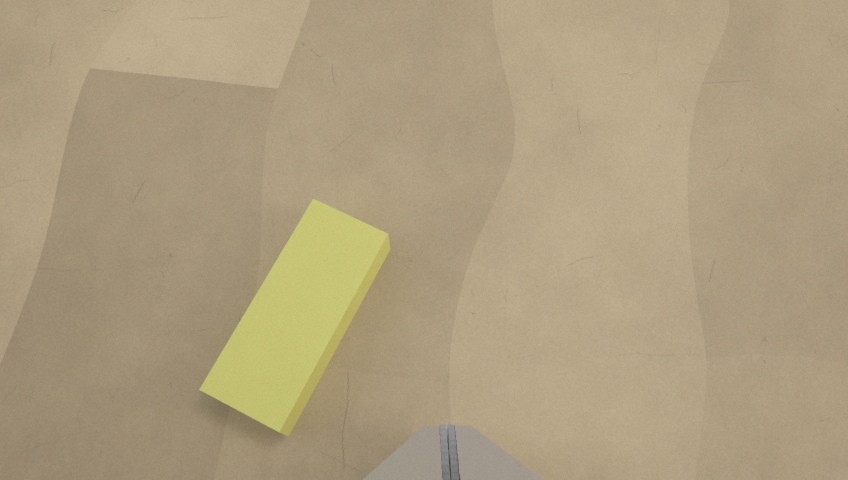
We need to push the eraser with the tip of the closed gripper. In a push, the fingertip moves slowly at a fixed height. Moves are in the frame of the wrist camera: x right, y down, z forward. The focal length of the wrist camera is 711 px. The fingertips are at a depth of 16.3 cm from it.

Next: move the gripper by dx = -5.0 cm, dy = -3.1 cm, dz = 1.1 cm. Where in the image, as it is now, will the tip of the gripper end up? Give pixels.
(240, 305)

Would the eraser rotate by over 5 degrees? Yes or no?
Yes
